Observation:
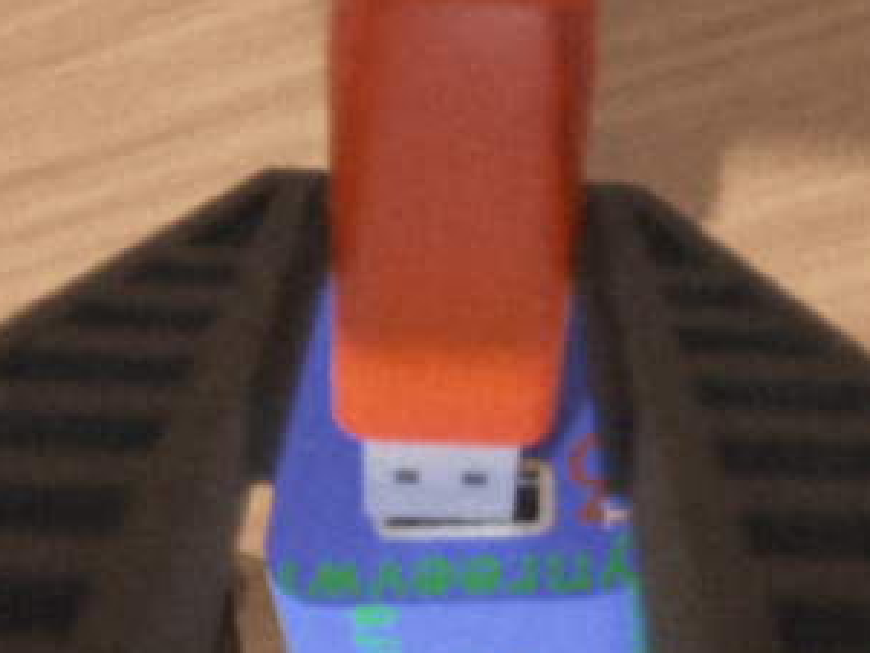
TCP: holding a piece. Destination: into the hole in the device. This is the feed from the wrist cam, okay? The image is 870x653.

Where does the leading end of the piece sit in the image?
(439, 496)
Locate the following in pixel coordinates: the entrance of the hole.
(464, 499)
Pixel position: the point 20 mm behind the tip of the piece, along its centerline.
(448, 333)
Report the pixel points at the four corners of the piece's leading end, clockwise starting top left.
(368, 471), (512, 476), (512, 522), (364, 517)
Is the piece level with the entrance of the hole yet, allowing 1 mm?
Yes
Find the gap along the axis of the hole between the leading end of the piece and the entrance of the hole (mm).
0.8
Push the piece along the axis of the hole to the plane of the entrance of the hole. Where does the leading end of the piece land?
(440, 502)
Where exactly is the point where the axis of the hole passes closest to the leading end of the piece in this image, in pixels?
(463, 493)
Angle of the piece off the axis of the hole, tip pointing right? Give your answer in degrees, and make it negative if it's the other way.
-6
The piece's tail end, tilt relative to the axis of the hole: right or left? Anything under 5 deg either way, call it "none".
Right
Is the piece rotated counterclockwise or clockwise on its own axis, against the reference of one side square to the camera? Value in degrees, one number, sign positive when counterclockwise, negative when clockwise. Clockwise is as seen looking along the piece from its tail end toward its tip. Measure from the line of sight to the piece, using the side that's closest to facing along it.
0
